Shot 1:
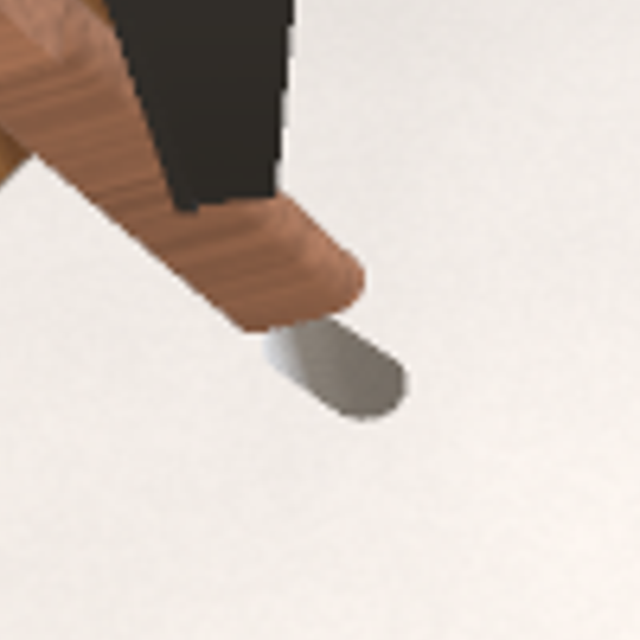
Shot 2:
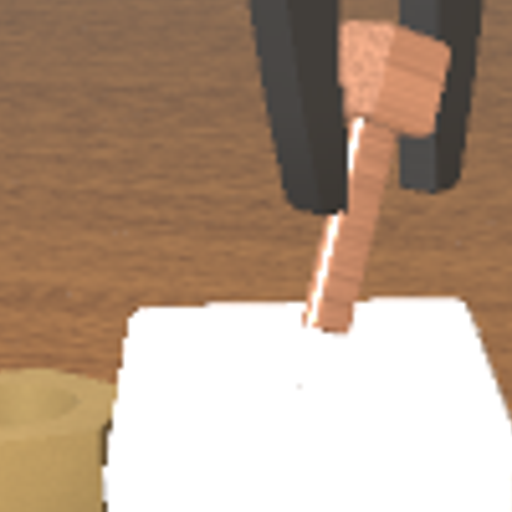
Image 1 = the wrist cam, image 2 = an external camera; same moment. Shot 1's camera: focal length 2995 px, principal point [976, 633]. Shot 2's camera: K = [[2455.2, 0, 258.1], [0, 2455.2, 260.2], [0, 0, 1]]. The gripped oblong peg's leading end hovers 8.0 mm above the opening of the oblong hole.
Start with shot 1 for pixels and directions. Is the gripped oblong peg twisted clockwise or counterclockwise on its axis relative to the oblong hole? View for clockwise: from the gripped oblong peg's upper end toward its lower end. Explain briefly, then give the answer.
Across its lower end, its midline runs from [245, 314] to [361, 284]
Matched to the oblong hole, that would run from [259, 275] to [347, 324]
So it's rolled about 39° counterclockwise
Final answer: counterclockwise
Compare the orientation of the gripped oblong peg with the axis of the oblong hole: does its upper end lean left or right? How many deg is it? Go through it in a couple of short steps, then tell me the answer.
Lower end at [303, 299]
20 mm back along its center line: [96, 114]
If it were straight, that would be at [240, 82]
The difference has a component of 148.3 px left
At about 20.45 px/mm, that's 148.3 / 20.45 = 7.3 mm
Its upper end leans asin(7.3 / 20) = 21° that way, so its lower end points right
Final answer: left, 21°
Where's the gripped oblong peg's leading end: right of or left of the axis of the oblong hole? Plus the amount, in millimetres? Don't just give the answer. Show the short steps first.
Lower end at [303, 299], oblong hole at [334, 364]
Gap along the axis ≈ 8.0 mm
Pushed straight in, it lands at [324, 374]
Its miss has a component of 12.2 px left
Scale that way ≈ 17.42 px/mm
Offset = 12.2 / 17.42 = 0.7 mm
Final answer: left, 0.7 mm
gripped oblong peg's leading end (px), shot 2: [324, 331]
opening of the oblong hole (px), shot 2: [326, 387]
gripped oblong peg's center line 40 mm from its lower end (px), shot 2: [389, 58]
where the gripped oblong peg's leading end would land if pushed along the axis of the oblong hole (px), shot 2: [326, 386]
